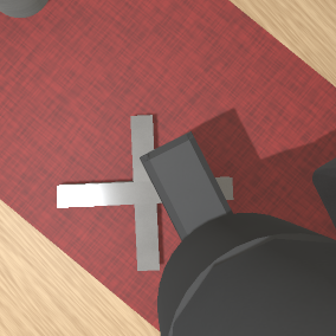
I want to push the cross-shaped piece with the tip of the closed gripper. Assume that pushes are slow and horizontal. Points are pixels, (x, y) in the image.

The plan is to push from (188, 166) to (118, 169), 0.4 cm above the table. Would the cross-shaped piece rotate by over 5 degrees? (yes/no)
yes

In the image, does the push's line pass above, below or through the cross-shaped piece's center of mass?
Above it

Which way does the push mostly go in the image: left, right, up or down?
left
